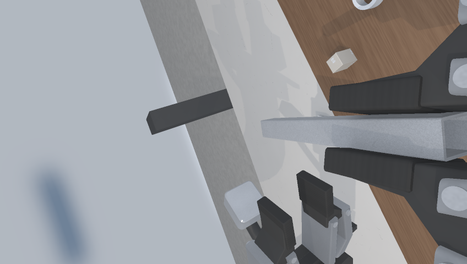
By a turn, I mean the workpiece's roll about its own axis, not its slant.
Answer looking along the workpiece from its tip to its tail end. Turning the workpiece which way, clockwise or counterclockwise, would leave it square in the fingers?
counterclockwise
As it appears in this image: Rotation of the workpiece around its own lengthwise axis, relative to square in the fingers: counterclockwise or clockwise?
counterclockwise
